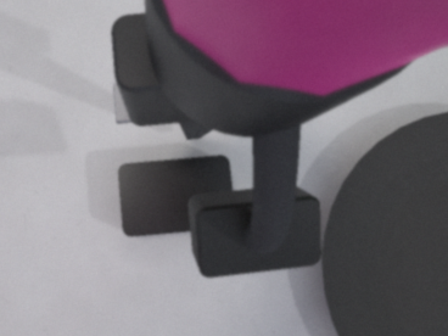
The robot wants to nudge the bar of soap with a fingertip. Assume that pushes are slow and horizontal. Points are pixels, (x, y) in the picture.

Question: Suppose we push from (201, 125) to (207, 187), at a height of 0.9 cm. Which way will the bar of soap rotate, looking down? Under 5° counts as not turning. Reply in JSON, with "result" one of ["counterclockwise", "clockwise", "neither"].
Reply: {"result": "clockwise"}
